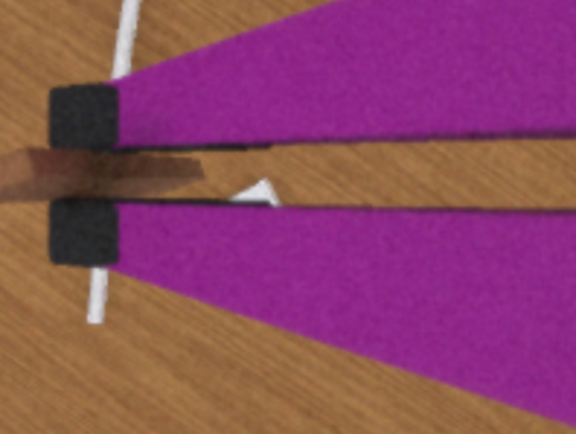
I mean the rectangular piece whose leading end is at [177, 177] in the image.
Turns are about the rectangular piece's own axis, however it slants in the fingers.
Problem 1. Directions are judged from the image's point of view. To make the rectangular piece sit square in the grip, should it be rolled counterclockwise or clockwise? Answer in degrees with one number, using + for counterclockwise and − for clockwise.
-19
